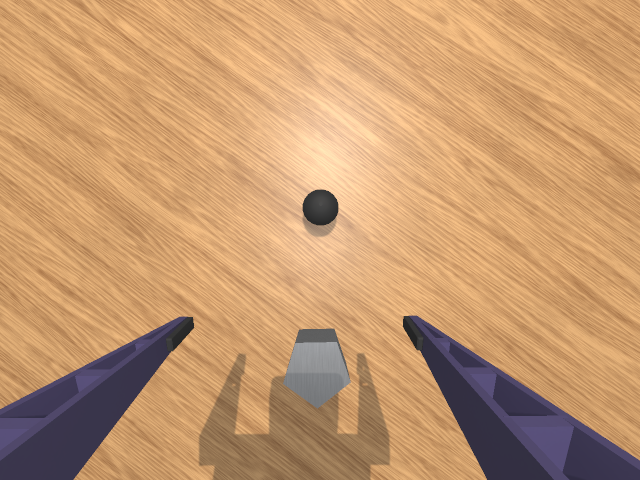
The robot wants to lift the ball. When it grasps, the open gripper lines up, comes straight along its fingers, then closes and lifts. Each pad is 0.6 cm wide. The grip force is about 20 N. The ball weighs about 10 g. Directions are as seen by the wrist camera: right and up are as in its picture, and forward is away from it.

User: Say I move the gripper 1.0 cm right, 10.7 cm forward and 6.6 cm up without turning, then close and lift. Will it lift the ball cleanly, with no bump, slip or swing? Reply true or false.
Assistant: true

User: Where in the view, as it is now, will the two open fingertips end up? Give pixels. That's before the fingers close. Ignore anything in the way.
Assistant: (266, 207) and (374, 207)

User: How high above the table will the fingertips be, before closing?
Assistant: 1.7 cm
